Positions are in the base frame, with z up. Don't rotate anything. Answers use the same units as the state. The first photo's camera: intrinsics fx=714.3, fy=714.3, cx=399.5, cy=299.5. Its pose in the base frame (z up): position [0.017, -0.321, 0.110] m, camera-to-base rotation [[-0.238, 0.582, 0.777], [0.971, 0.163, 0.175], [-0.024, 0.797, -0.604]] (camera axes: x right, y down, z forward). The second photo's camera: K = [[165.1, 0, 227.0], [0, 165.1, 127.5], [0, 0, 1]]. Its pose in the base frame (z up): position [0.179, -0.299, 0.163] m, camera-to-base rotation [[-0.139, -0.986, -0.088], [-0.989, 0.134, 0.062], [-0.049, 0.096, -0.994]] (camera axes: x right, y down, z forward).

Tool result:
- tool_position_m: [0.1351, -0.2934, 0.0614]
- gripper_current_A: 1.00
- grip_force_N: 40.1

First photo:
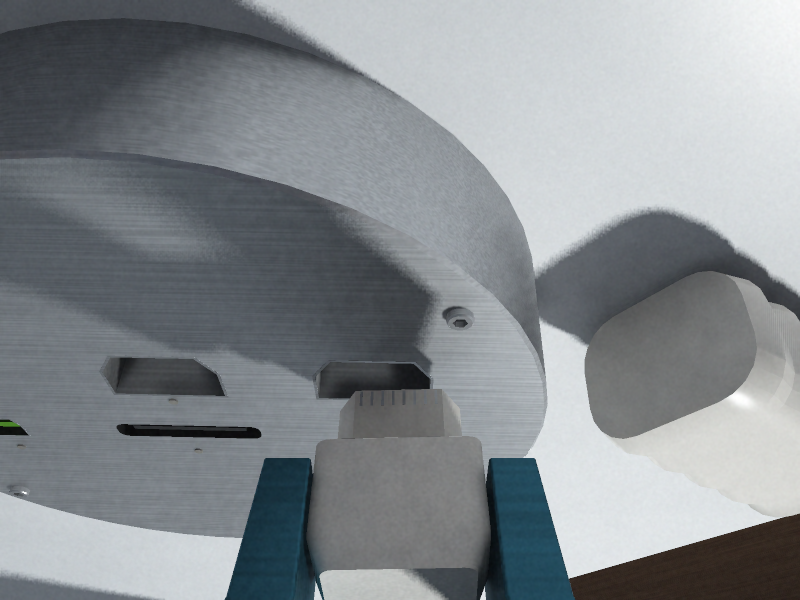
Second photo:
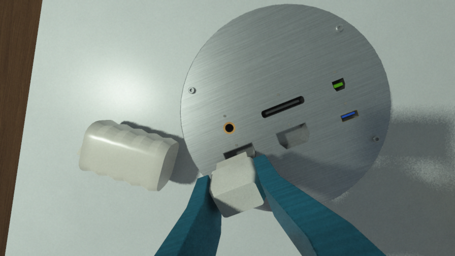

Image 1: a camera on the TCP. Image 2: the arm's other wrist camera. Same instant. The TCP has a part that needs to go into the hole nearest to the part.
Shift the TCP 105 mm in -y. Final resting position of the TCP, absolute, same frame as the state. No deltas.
[0.1351, -0.3984, 0.0614]
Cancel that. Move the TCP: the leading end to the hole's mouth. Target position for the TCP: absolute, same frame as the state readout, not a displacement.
[0.1386, -0.2985, 0.0529]
